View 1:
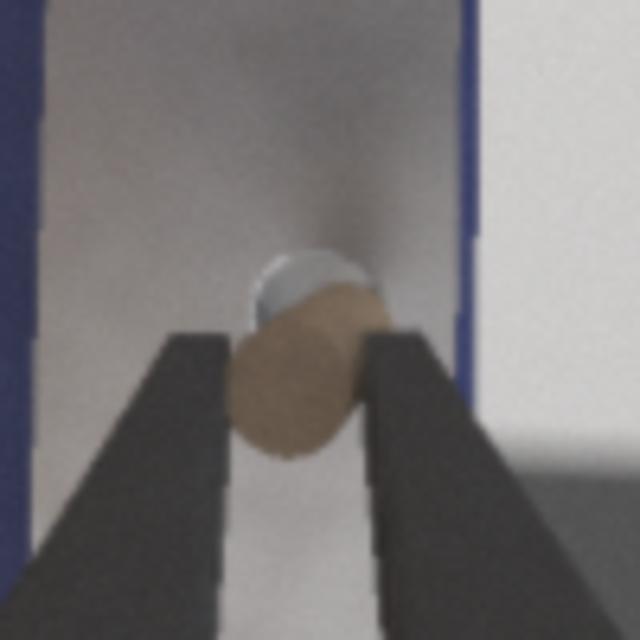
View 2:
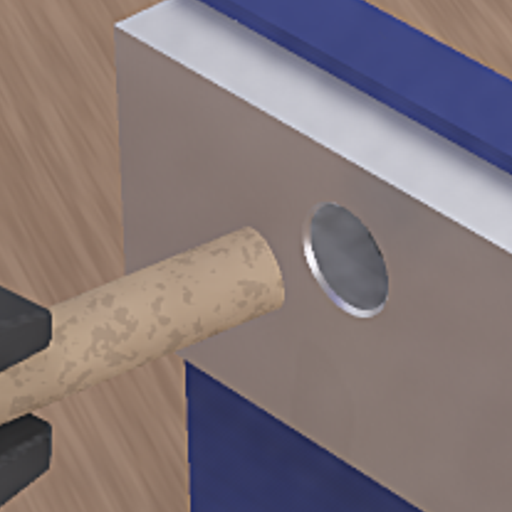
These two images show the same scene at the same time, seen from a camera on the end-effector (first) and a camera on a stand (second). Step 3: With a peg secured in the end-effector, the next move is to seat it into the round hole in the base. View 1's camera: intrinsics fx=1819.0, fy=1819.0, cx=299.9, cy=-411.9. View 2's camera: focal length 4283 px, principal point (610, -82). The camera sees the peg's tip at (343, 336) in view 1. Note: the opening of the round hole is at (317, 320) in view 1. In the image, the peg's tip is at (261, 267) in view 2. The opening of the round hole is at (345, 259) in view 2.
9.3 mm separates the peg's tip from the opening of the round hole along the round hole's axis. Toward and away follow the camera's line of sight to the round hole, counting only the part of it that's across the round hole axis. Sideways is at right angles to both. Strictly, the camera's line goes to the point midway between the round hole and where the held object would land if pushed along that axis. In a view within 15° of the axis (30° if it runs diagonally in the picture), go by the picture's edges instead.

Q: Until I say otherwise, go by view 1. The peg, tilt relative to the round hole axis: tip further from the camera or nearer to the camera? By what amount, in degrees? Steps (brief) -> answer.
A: Tip at (343, 336)
30 mm back along its center line: (293, 383)
If it were straight, that would be at (320, 485)
The difference has a component of 90.3 px nearer to the camera
At about 15.4 px/mm, that's 90.3 / 15.4 = 5.9 mm
Its back end leans asin(5.9 / 30) = 11° that way, so its tip points further from the camera
Answer: 11 deg further
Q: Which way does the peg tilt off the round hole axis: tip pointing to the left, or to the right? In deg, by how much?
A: 6 deg right
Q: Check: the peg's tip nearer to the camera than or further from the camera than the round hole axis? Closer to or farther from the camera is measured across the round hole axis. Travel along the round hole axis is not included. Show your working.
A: View 1: tip at (343, 336), round hole at (317, 320)
View 2: tip at (261, 267), round hole at (345, 259)
Let g be the gap along the axis, d the offset away from view 1's camera, and s the offset to the right in view 1
s ≈ 2.4 mm
In view 1 it looks 0.8 mm out along the axis: 0.31 g + 0.95 d - 0.02 s = 0.8
In view 2 it looks 7.4 mm out along the axis: 0.83 g - 0.34 d - 0.44 s = 7.4
Solving: g = 9.3 mm, d = -2.1 mm
Answer: Nearer
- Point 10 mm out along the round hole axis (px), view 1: (310, 359)
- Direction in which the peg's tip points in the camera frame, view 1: [0.13, 0.29, 0.95]
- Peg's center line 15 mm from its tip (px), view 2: (124, 324)
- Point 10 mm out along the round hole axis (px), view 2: (268, 300)
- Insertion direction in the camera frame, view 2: [0.70, -0.35, 0.63]
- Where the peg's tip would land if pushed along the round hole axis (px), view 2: (332, 230)
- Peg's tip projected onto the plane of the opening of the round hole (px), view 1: (348, 301)
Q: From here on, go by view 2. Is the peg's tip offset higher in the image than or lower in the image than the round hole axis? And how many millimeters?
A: 3.1 mm higher
